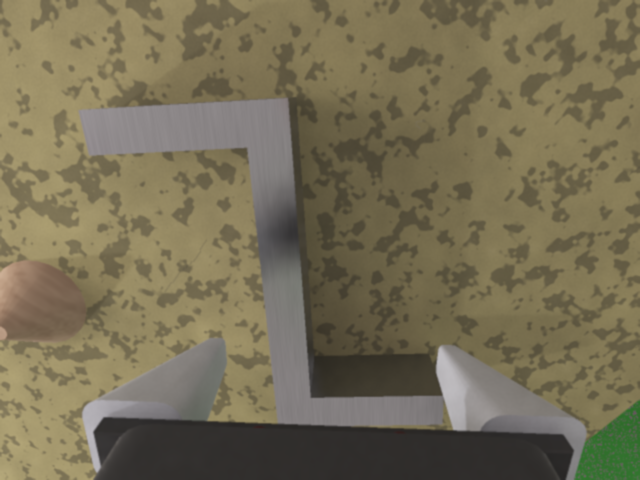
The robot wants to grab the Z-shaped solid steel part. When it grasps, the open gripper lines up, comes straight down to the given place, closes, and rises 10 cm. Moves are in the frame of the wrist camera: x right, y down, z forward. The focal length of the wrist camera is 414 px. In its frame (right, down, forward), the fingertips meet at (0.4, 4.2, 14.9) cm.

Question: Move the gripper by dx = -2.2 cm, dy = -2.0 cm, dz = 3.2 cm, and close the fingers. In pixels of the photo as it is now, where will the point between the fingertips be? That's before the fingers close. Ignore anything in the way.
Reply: (277, 289)

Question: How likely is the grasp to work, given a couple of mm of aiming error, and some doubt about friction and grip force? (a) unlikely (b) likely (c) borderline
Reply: c
